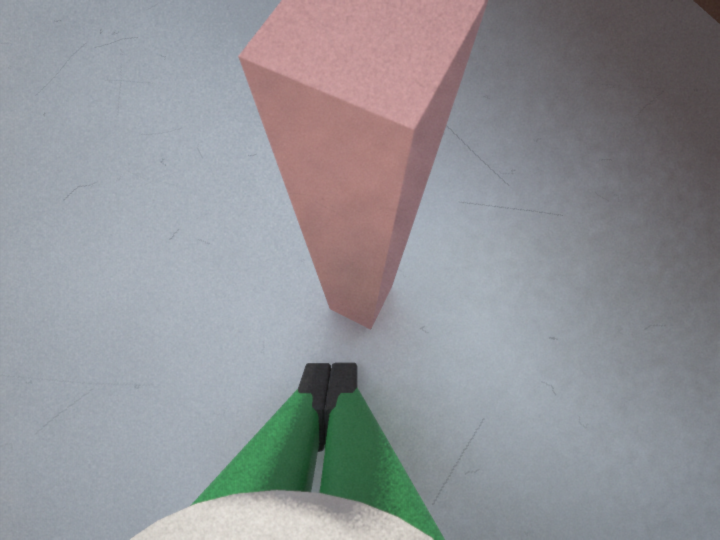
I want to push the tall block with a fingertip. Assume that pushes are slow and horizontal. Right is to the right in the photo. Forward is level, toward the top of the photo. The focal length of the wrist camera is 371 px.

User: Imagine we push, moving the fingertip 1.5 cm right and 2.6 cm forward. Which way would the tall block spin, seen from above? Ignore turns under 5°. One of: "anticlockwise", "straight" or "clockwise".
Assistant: anticlockwise
